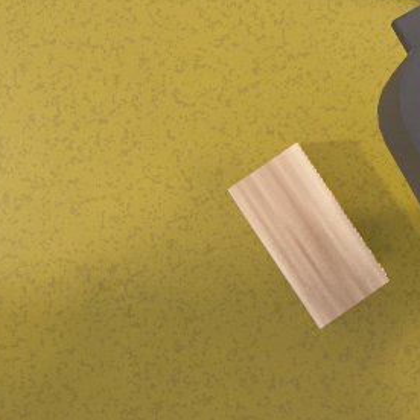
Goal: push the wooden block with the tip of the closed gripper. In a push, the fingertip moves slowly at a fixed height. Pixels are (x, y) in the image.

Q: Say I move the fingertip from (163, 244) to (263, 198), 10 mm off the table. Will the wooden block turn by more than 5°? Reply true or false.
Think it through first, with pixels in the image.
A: In the image, it goes mostly right.
The center of mass is at (308, 231).
The push's line passes above the center of mass.
Pushing right, above the center of mass, turns it clockwise.
Answer: true
